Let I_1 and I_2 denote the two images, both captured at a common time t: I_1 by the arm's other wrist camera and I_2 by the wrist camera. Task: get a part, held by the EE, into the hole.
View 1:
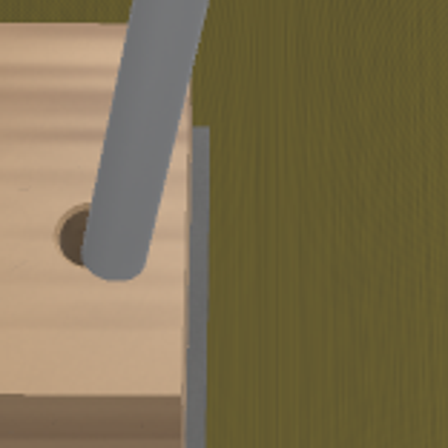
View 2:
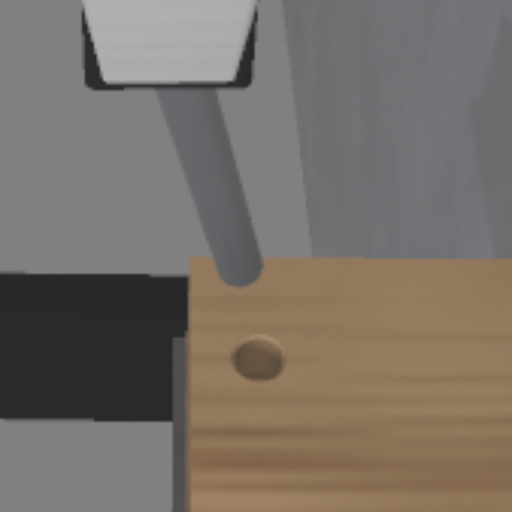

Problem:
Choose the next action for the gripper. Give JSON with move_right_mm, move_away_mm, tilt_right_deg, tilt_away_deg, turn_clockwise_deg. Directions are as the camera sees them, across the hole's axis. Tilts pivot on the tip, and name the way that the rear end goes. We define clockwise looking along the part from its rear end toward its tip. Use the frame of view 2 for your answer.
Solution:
{"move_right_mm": 4.4, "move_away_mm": -8.9, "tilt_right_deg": 9, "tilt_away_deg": 14, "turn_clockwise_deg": 0}
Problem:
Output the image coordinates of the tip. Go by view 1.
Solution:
(113, 256)
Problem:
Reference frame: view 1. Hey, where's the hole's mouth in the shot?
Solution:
(92, 235)
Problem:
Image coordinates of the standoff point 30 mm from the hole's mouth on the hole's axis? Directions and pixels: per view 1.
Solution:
(78, 96)
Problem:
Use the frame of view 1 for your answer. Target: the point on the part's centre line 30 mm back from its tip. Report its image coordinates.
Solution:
(157, 60)
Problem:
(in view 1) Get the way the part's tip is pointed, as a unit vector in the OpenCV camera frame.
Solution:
[-0.20, 0.76, 0.61]
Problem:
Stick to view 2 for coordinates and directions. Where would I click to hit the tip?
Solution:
(240, 266)
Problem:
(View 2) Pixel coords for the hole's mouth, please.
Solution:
(259, 357)
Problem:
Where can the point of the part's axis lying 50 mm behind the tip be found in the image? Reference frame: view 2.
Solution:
(192, 110)
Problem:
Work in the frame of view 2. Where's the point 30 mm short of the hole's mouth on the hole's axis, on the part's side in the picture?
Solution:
(271, 244)
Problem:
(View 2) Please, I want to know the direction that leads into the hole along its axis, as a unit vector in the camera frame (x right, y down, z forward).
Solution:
[-0.03, 0.62, 0.79]
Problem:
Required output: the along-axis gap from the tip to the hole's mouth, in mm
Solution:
12.2 mm
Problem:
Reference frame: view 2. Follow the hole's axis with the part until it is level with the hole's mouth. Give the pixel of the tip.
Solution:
(236, 310)
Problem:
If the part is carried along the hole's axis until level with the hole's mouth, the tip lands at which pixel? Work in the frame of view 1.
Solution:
(118, 306)
